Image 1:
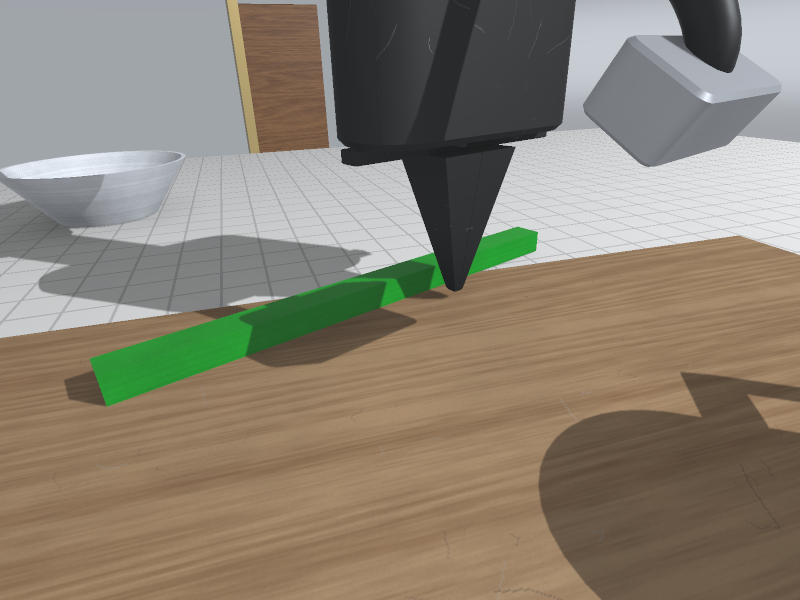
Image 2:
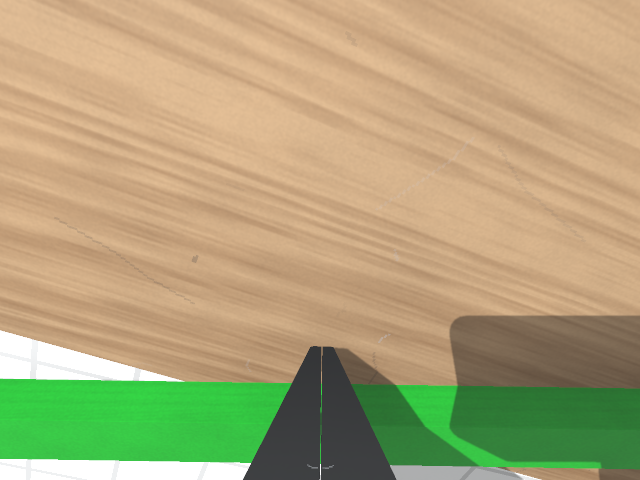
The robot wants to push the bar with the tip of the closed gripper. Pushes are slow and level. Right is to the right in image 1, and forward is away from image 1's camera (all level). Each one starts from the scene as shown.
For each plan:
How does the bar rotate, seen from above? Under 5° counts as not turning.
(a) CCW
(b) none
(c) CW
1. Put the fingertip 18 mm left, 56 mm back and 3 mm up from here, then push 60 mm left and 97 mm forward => c
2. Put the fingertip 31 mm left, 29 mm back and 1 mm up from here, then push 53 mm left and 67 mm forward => c
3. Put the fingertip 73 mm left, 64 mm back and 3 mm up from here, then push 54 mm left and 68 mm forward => c
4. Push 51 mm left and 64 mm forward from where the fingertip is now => a
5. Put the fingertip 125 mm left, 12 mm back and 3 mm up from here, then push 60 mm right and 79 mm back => a
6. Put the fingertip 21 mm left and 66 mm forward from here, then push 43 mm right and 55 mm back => c
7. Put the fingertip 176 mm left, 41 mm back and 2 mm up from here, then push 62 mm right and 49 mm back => a
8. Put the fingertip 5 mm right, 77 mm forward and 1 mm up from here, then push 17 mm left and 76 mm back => c
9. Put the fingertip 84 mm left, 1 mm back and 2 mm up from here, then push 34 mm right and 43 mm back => a
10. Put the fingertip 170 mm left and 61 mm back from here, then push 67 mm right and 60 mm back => a
